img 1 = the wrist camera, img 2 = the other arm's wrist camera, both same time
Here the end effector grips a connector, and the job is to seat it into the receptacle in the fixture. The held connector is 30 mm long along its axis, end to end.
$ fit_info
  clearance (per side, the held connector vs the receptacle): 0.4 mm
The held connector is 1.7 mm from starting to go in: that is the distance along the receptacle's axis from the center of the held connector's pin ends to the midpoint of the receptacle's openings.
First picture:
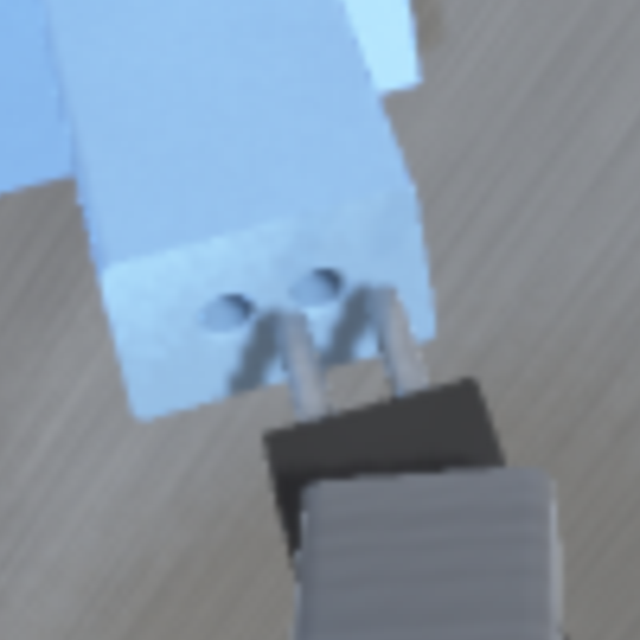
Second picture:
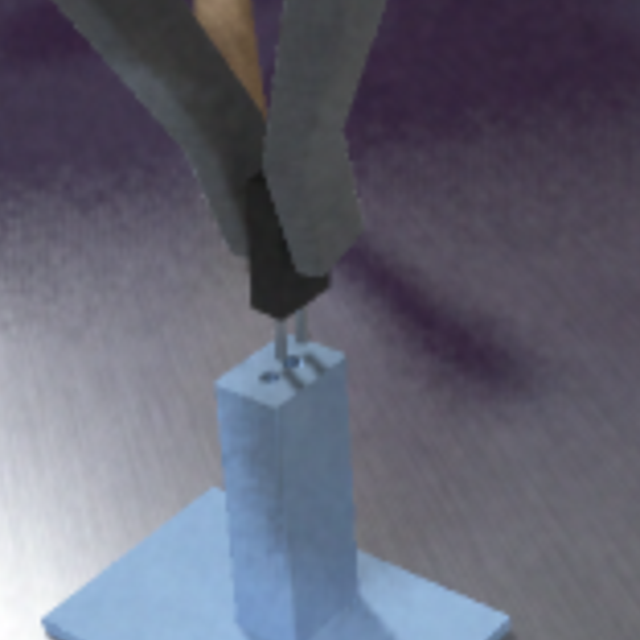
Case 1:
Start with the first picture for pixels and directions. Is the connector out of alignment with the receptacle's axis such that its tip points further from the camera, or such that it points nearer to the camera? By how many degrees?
Nearer, 3°
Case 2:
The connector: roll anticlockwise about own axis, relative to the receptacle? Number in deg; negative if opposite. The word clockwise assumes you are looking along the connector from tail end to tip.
0
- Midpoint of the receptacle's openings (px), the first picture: (273, 305)
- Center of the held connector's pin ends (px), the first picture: (335, 309)
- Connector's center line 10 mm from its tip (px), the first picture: (380, 458)
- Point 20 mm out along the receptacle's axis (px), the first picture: (363, 601)
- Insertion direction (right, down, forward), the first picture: [-0.27, -0.55, 0.79]
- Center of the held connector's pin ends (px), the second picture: (291, 349)
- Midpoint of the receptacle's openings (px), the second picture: (280, 368)
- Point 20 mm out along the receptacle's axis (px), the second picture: (272, 249)
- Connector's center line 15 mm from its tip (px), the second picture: (289, 262)
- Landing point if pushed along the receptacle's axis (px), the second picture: (292, 359)
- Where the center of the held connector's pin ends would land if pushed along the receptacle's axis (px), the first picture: (328, 286)
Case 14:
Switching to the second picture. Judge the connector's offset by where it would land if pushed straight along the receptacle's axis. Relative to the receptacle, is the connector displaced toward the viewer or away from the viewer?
Away from the viewer
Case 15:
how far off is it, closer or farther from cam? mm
farther, 2.5 mm
